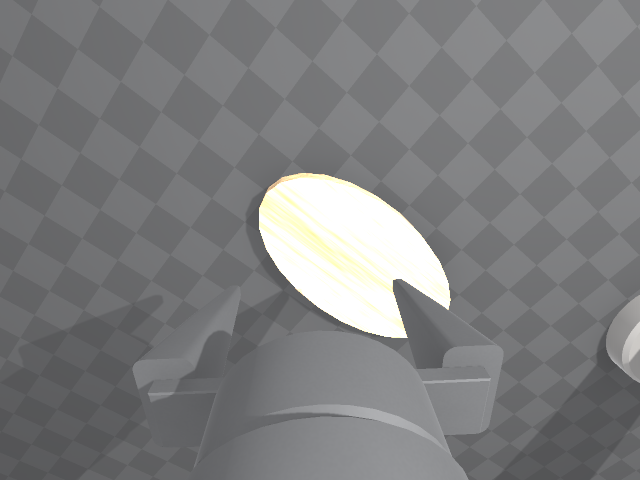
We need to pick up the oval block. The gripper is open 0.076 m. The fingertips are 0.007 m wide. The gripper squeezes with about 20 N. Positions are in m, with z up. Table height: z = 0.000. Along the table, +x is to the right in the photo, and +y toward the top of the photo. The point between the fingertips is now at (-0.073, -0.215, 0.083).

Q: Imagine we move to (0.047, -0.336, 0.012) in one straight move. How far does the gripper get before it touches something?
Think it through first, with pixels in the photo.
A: Path of the gripper's tip: (316, 287) to (462, 370)
Height above the table: 0.083 m to 0.012 m
Nothing is in the way.
Answer: All the way

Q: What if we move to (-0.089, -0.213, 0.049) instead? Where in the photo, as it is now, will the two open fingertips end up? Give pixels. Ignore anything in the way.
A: (222, 258) and (353, 253)

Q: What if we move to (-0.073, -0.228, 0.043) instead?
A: (253, 275) and (377, 271)

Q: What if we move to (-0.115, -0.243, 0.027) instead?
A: (195, 285) and (309, 281)
